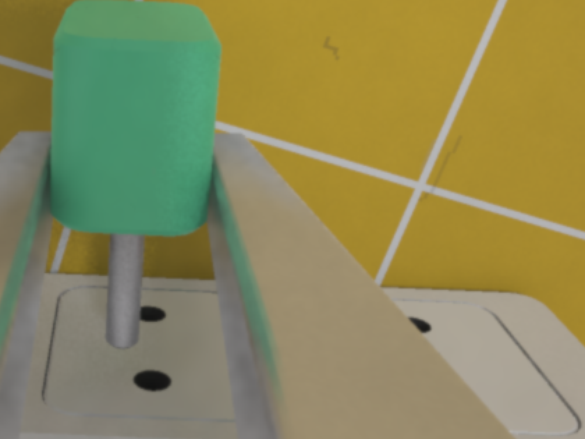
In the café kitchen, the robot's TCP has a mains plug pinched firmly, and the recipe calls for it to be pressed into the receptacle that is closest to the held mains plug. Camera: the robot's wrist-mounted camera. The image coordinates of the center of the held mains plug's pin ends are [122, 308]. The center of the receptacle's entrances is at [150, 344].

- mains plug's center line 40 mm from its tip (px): [136, 28]
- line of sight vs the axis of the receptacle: 60°
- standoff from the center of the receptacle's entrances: 7.3 mm
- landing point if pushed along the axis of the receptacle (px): [120, 353]
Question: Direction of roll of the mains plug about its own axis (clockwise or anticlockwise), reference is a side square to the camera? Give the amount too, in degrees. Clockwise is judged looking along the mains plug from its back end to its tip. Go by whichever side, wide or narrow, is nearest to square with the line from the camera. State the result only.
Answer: anticlockwise, 1°
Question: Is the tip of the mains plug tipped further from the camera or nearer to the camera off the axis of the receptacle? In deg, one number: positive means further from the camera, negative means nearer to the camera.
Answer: 0
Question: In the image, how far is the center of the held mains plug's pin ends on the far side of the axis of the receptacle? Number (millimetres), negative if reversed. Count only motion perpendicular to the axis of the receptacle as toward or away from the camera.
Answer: -2.8
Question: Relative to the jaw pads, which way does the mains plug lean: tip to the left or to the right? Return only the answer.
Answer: left
